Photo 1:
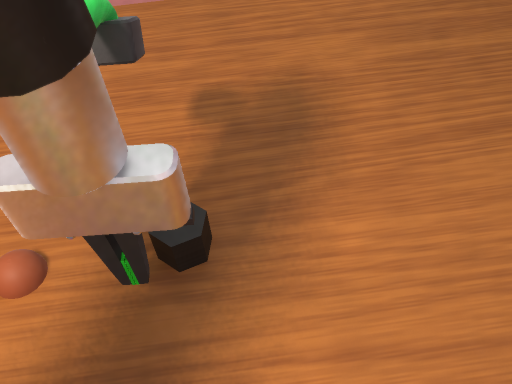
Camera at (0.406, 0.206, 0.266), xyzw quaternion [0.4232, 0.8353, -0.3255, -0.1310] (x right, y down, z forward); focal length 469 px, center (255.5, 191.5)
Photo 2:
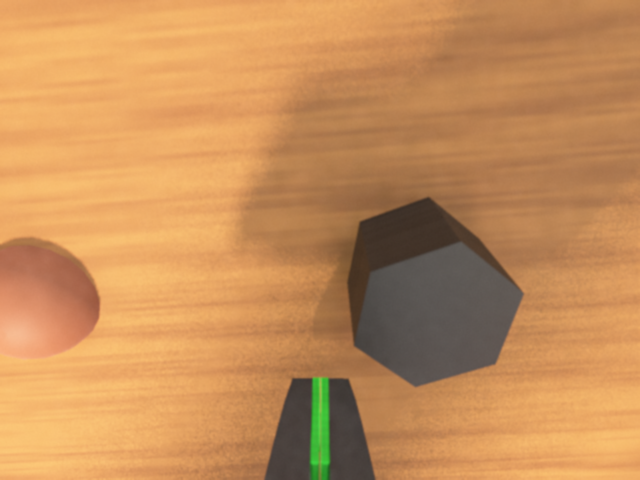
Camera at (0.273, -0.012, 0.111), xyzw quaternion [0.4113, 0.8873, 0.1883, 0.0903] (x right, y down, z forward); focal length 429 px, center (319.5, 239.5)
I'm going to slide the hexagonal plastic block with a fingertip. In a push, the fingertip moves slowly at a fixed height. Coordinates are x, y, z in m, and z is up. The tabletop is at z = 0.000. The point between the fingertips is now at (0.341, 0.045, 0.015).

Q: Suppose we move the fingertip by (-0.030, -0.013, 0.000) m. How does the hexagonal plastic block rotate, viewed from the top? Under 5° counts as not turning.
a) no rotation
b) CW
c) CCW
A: b
